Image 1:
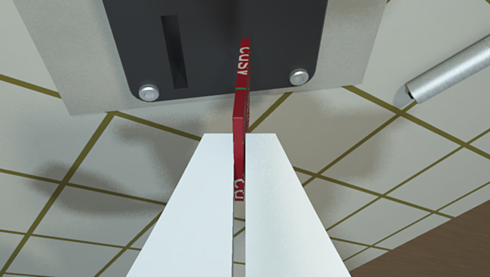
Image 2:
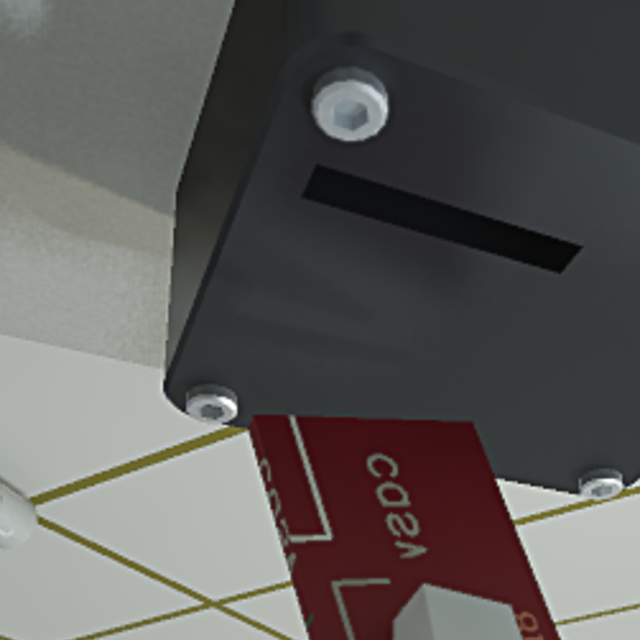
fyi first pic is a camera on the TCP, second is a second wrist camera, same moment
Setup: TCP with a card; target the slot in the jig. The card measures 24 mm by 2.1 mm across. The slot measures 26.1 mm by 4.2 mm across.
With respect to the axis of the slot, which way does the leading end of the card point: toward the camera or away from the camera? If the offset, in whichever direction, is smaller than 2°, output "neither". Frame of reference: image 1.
away

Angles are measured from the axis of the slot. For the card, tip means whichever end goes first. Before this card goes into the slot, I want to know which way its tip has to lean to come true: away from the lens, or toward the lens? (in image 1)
Toward the lens

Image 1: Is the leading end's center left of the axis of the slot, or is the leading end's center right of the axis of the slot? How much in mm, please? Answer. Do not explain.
17.7 mm right

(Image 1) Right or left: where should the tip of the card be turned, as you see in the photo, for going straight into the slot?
left

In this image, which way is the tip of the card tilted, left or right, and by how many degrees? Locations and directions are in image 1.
Right, 10 degrees

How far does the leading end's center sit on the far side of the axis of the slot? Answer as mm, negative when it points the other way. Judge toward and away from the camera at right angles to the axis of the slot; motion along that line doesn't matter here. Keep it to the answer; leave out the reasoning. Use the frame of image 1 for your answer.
1.9

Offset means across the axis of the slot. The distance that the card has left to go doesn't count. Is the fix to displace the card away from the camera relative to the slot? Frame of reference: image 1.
No
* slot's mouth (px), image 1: (175, 55)
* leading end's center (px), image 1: (245, 79)
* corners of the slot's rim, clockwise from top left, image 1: (160, 16), (177, 14), (188, 87), (174, 89)
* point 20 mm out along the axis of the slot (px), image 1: (179, 109)
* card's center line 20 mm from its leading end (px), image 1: (241, 127)
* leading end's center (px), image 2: (365, 423)
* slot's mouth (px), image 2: (447, 222)
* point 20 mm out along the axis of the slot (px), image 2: (456, 415)
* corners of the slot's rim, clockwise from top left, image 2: (316, 163), (583, 246), (560, 274), (300, 197)
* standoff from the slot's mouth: 10.8 mm
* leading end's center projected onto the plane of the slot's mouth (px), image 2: (364, 332)
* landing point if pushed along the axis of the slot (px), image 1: (240, 52)

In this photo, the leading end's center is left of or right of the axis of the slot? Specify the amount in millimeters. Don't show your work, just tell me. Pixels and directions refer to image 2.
8.3 mm left
